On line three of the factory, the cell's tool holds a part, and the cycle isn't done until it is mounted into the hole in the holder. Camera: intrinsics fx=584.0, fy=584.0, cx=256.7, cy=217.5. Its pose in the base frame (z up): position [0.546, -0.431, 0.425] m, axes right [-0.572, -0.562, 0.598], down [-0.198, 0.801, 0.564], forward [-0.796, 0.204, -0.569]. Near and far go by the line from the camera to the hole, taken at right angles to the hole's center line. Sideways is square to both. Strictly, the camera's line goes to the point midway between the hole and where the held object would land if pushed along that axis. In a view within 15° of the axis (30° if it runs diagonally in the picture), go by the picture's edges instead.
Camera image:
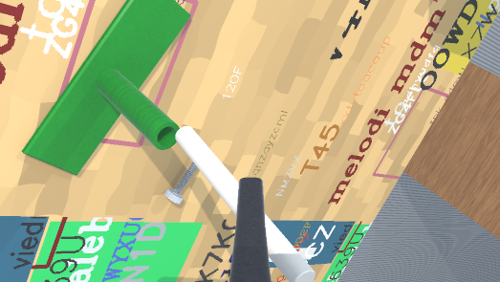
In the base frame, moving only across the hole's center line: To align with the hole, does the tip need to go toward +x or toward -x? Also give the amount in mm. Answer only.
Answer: +x, 3.8 mm

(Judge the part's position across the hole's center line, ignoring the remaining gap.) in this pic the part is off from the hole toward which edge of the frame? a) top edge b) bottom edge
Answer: a

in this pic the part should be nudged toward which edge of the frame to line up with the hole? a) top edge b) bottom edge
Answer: b
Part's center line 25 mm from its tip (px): (225, 184)
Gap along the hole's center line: 1.6 mm
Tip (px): (184, 134)

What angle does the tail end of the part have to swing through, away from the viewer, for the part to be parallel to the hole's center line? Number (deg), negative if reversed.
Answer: +3

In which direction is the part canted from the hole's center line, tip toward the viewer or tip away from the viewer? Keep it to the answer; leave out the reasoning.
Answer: Away
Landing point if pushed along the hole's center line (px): (181, 131)
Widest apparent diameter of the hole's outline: 22 px
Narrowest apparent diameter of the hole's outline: 16 px
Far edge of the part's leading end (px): (189, 139)
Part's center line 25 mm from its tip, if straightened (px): (234, 180)

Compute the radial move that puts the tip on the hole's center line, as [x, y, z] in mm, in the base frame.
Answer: [3.8, 3.0, 0.0]

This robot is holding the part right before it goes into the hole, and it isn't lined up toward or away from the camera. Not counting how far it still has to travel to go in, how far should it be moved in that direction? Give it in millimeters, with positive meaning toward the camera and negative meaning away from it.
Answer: +3.0 mm

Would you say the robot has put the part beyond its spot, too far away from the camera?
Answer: Yes
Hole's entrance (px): (166, 136)

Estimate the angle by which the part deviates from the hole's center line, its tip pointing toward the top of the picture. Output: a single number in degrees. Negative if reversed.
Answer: +5

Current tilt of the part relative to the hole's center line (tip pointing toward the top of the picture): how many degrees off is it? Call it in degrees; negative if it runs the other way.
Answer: +5
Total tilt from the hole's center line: 6 degrees
